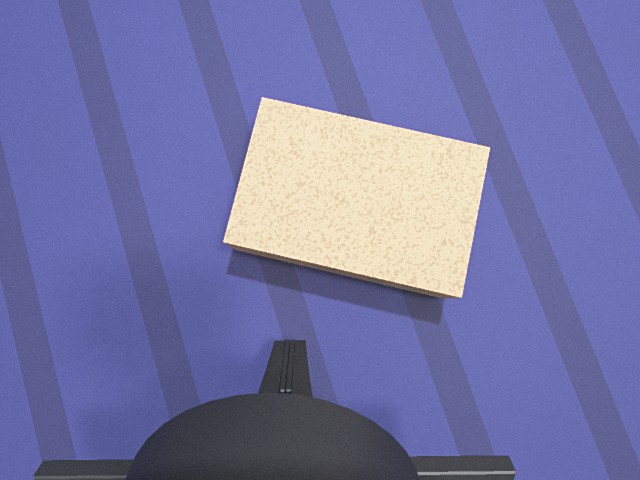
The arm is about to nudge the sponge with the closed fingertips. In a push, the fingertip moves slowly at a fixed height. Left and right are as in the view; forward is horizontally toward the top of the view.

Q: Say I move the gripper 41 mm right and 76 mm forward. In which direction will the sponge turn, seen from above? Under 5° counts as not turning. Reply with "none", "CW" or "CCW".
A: CCW

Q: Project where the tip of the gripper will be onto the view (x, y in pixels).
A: (384, 172)
